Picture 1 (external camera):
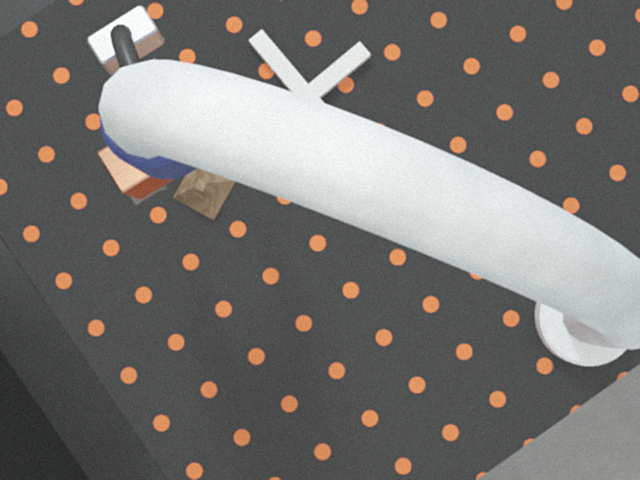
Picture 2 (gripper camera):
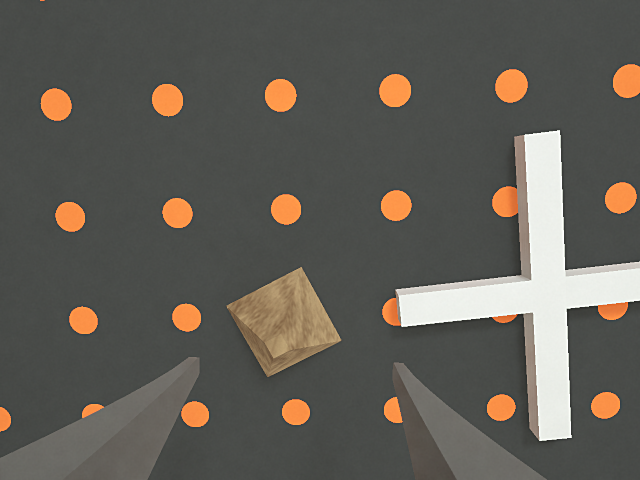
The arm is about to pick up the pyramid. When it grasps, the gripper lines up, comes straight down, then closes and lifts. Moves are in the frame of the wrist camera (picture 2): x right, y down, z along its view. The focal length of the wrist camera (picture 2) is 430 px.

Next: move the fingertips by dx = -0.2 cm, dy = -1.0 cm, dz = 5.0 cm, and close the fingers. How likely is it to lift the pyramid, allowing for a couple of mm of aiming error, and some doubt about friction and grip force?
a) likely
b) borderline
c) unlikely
c

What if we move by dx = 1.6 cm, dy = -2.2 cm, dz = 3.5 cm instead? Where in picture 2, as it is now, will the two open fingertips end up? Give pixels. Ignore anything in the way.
(258, 289) and (415, 293)

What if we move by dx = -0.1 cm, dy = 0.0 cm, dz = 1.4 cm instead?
(207, 353) and (384, 358)
